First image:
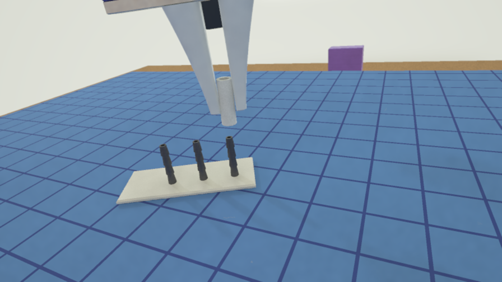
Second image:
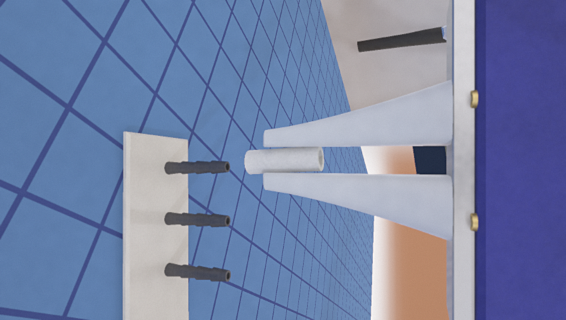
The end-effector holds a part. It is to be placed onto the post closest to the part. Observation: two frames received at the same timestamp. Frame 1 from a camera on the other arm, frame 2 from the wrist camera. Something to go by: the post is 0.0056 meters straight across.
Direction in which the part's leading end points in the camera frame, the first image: [0.08, 0.89, 0.45]
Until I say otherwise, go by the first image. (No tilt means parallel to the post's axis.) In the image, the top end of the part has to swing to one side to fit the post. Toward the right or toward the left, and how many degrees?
Toward the left, 2°
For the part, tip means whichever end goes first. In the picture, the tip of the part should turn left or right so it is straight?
right
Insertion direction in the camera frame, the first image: [0.11, 0.89, 0.44]
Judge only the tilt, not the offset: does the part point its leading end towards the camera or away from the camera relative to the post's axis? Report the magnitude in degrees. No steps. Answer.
0 deg
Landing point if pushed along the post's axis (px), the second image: x=227, y=162
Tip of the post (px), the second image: x=227, y=166
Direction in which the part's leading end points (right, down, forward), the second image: [-0.94, 0.06, 0.35]
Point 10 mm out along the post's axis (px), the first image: x=226, y=122
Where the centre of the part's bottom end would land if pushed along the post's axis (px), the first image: x=231, y=137
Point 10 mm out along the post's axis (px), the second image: x=250, y=166
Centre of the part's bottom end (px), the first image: x=229, y=123
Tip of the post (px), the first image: x=229, y=137
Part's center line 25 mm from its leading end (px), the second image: x=311, y=158
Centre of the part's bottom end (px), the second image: x=249, y=162
